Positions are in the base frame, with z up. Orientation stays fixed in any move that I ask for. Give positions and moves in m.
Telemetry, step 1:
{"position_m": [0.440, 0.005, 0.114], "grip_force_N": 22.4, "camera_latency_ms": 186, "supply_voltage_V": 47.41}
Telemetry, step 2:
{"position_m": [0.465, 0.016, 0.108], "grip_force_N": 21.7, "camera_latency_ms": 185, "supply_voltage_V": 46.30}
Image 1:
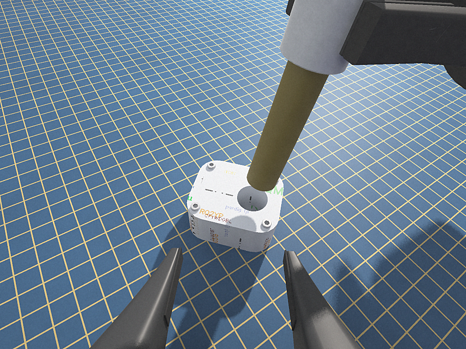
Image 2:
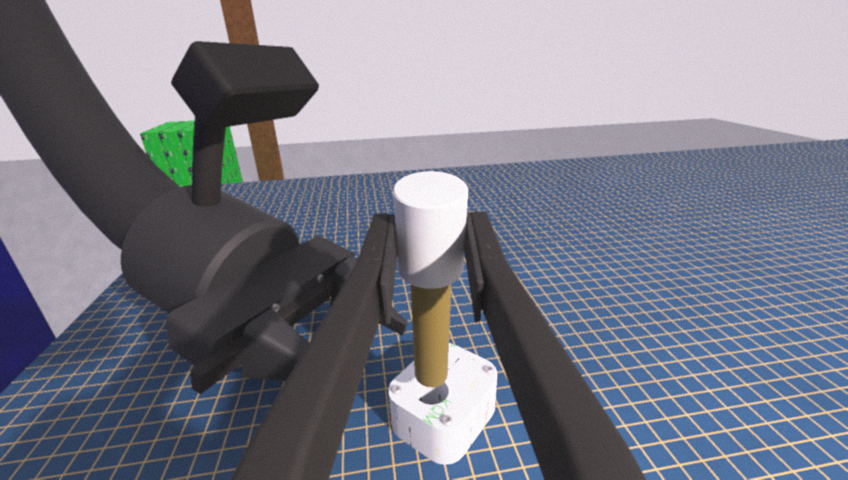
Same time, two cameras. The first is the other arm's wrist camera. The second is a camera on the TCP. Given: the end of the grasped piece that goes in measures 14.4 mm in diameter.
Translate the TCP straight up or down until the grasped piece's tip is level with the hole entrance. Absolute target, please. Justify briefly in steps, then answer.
Now at [0.465, 0.016, 0.108]
Move by [0.000, 0.000, -0.014]
x: 0.465 + 0.000 = 0.465
y: 0.016 + 0.000 = 0.016
z: 0.108 - 0.014 = 0.094
So: [0.465, 0.016, 0.094]
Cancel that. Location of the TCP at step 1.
[0.440, 0.005, 0.114]
